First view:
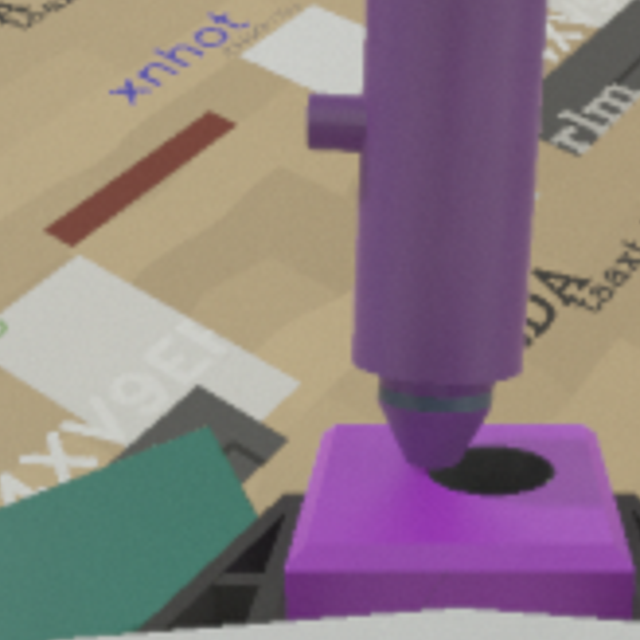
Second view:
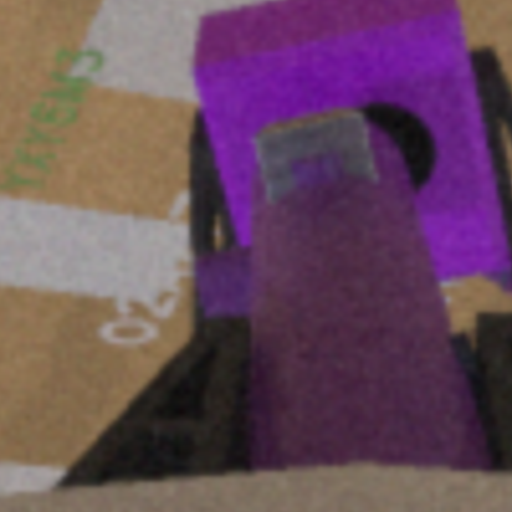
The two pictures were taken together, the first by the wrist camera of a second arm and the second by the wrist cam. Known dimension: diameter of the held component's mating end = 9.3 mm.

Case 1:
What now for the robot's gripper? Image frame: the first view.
Tilt the held component's back end 3° left and 6° to the near side, pivoting on its tip. Move the held component 5 mm right and 1 mm to the near side. Then guide it straight in.
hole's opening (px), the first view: (491, 469)
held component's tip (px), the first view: (431, 460)
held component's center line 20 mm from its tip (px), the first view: (445, 211)
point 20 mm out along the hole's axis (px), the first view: (493, 224)
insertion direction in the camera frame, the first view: [0.00, 0.95, 0.33]
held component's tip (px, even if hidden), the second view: (326, 162)
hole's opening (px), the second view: (379, 155)
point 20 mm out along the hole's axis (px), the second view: (388, 256)
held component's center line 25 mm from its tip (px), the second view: (339, 259)
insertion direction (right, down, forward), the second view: [0.00, -0.41, 0.91]
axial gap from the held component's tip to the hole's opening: 1 mm
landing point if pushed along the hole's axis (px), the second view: (326, 159)
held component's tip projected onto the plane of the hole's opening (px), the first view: (431, 466)
